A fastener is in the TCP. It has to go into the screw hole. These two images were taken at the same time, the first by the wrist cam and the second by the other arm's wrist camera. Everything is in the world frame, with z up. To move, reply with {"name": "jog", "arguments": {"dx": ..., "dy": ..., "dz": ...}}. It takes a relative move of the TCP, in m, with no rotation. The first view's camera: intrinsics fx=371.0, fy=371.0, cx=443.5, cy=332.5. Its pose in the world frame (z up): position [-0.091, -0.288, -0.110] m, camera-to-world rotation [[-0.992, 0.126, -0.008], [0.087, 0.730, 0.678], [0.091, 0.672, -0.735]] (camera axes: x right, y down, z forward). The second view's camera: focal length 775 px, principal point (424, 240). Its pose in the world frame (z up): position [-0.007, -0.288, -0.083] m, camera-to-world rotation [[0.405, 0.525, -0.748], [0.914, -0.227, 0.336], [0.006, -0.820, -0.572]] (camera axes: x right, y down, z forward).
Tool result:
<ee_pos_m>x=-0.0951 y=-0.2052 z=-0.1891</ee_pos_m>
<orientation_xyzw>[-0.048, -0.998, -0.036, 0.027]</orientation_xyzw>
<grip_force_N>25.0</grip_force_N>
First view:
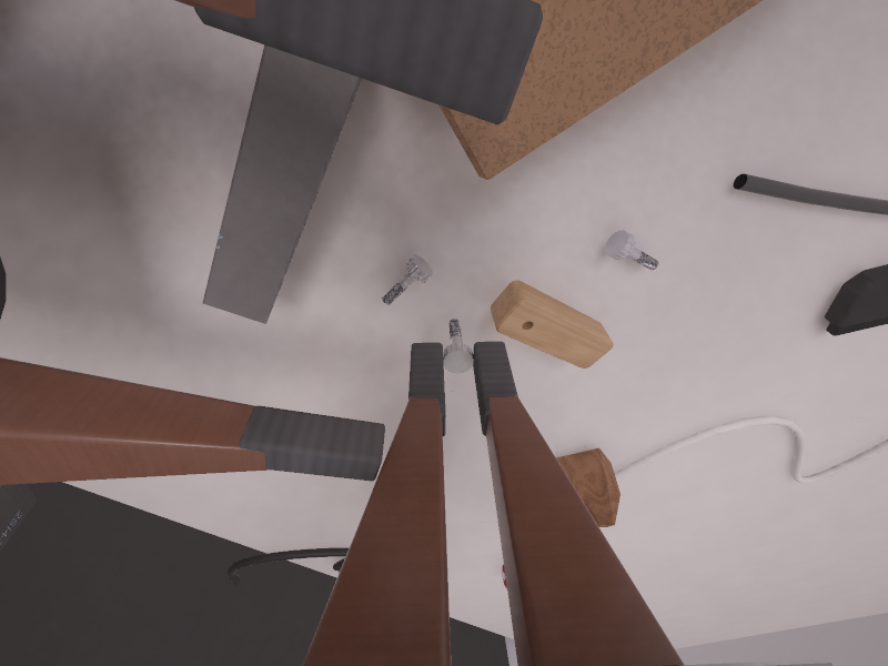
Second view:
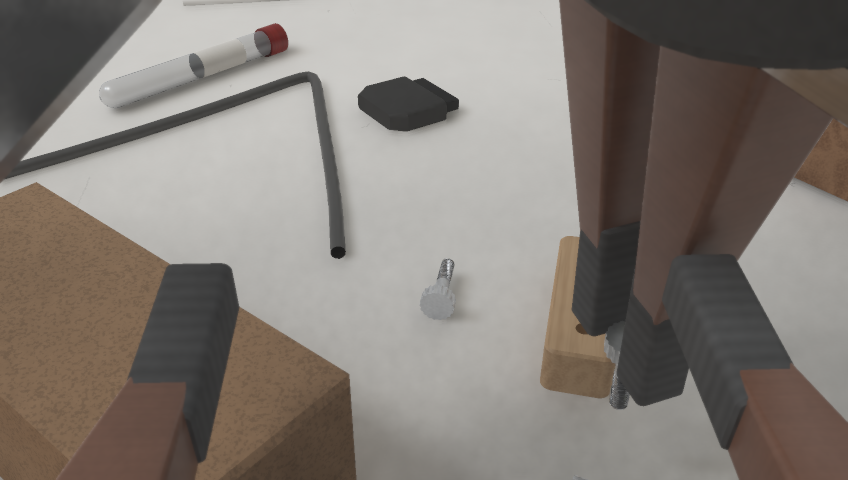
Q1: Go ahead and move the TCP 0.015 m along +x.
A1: {"name": "jog", "arguments": {"dx": 0.0150, "dy": 0.0000, "dz": 0.0000}}
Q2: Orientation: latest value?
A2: [-0.048, -0.998, -0.036, 0.027]
